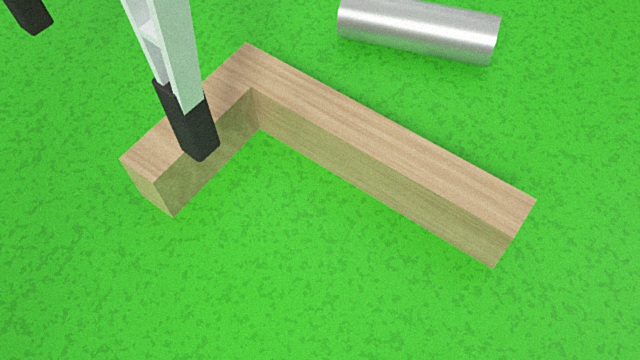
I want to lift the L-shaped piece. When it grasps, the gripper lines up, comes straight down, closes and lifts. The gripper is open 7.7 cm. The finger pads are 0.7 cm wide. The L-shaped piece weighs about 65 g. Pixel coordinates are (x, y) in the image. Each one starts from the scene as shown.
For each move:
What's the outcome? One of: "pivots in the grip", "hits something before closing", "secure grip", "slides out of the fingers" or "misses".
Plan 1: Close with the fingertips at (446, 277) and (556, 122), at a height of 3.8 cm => misses
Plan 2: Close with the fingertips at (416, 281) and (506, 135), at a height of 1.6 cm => secure grip
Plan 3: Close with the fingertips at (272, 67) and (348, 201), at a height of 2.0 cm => hits something before closing
